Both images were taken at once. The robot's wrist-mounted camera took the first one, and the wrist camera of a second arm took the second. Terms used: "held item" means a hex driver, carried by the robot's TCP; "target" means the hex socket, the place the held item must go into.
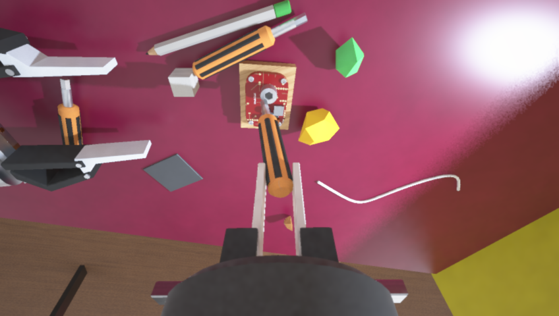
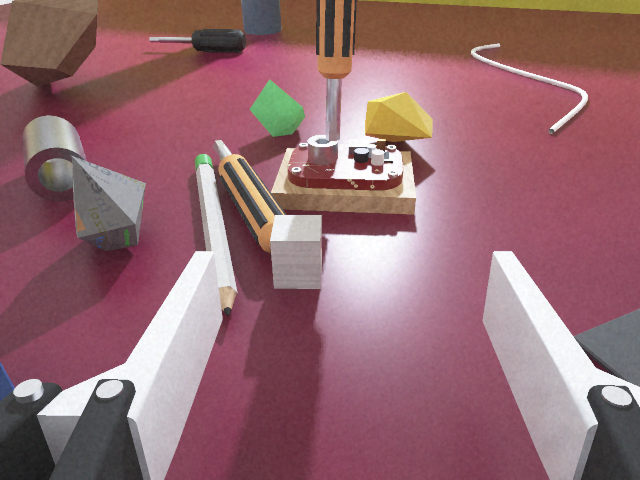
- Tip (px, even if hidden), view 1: (263, 102)
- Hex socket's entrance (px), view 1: (268, 96)
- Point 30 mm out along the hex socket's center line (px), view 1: (269, 112)
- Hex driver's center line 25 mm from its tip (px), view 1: (266, 116)
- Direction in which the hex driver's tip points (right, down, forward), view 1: [-0.15, -0.67, 0.73]
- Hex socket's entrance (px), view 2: (322, 140)
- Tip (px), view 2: (332, 139)
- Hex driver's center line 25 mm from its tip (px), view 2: (334, 88)
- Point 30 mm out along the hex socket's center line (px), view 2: (322, 81)
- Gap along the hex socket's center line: 2 mm
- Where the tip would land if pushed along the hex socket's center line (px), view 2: (332, 144)
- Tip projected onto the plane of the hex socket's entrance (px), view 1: (263, 101)

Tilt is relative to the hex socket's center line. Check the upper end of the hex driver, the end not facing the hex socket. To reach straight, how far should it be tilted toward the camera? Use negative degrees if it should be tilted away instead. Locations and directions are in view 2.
6°

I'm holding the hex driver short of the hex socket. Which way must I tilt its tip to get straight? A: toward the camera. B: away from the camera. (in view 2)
B

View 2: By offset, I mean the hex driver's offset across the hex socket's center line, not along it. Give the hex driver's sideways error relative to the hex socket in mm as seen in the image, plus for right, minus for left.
+5 mm

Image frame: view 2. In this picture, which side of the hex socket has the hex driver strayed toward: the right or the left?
It has strayed toward the right.

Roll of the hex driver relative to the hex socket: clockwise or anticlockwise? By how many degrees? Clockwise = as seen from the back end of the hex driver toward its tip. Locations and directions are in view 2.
Hard to tell from this view: probably between 12 deg clockwise and 19 deg anticlockwise. I'd look again from closer, or from another side.

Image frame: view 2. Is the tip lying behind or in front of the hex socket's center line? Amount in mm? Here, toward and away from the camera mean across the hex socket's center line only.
In front, 5 mm

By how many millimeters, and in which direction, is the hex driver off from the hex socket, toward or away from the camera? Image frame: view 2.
5 mm toward the camera

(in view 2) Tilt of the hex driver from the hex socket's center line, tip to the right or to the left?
Left

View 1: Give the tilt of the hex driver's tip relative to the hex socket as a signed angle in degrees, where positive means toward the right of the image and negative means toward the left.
-6°

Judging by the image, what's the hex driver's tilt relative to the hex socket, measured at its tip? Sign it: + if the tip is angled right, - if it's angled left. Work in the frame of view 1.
-6°
